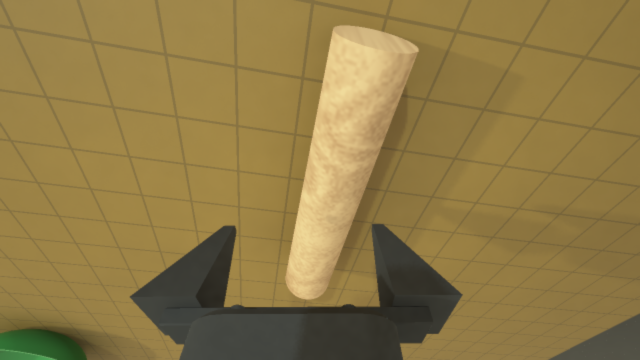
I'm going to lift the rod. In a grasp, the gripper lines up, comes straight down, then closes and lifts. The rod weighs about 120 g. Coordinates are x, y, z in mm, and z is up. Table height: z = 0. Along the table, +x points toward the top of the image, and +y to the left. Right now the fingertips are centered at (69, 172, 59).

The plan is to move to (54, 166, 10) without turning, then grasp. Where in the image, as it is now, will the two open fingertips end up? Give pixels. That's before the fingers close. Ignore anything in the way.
(267, 184) and (367, 183)

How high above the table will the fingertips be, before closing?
10 mm

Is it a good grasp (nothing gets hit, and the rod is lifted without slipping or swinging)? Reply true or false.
true
